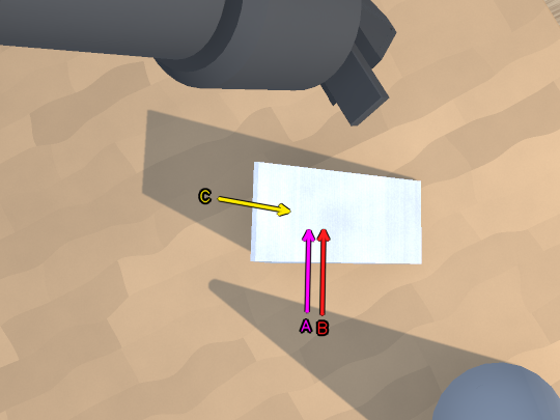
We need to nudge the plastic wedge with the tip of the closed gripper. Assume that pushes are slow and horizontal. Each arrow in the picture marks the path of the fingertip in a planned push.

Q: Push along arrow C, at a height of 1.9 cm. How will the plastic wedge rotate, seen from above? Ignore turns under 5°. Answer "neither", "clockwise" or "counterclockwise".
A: neither
